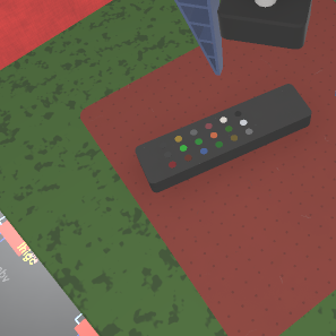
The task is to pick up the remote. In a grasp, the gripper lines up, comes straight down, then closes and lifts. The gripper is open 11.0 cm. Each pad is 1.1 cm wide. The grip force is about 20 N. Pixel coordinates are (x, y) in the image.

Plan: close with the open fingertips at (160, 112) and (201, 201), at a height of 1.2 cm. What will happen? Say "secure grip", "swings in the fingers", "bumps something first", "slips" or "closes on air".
secure grip
